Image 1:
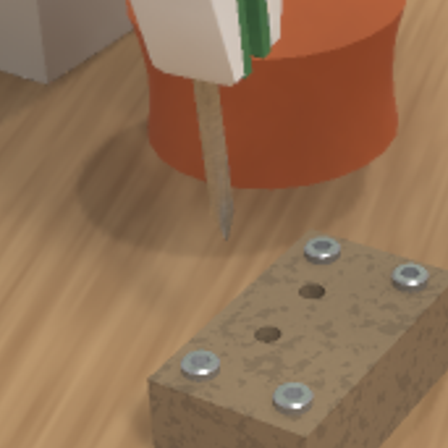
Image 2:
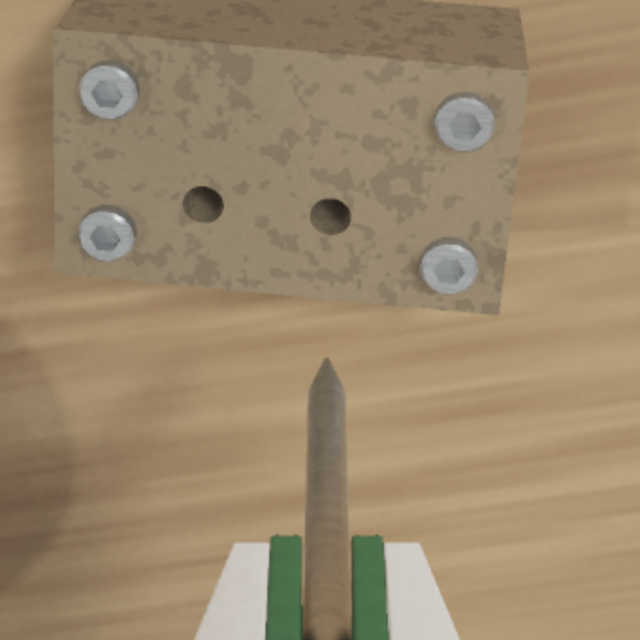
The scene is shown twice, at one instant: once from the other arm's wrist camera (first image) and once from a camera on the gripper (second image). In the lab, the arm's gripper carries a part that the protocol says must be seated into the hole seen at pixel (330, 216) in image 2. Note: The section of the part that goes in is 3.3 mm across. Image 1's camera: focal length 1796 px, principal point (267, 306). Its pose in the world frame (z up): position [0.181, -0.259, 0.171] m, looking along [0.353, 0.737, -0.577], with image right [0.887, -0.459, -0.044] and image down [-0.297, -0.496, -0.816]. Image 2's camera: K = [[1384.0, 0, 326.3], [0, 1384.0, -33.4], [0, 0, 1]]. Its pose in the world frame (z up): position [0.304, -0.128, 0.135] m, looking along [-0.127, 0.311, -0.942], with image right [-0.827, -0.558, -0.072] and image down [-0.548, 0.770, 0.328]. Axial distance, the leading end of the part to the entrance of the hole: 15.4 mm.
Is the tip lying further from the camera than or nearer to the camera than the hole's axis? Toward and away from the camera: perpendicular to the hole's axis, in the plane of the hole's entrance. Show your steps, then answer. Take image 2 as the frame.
Image 2: tip at (326, 359), hole at (330, 216)
Image 1: tip at (226, 240), hole at (267, 334)
Let g be the gap along the axis, d the offset away from image 2's camera, and s the offset to the right in image 2
s ≈ 1.4 mm
In image 2 it looks 12.3 mm out along the axis: 0.49 g + 0.87 d - 0.01 s = 12.3
In image 1 it looks 13.7 mm out along the axis: 0.81 g + 0.35 d - 0.47 s = 13.7
Solving: g = 15.3 mm, d = 5.5 mm
Final answer: Further
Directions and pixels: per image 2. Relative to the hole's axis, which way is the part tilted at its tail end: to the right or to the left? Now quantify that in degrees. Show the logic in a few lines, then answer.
Tip at (326, 359)
20 mm back along its center line: (326, 522)
If it were straight, that would be at (307, 519)
The difference has a component of 19.8 px to the right
At about 13.4 px/mm, that's 19.8 / 13.4 = 1.5 mm
Its tail end leans asin(1.5 / 20) = 4° that way, so its tip points to the left
Final answer: Right, 4°
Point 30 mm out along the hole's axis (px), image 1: (258, 157)
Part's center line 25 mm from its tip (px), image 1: (206, 89)
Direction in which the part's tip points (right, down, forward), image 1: [0.09, 0.78, 0.62]
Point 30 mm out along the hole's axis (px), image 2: (303, 410)
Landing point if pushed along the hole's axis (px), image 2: (338, 266)
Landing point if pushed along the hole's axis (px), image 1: (232, 327)
